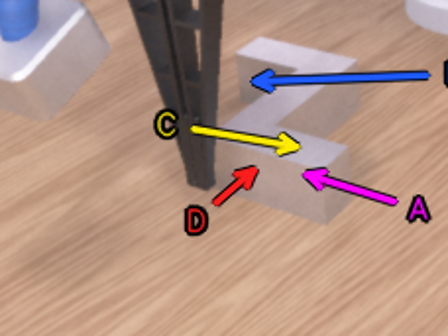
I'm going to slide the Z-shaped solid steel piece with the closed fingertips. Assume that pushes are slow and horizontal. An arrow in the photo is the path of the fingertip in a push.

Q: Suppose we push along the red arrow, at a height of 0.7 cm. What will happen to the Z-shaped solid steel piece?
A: It slides along with almost no turn.
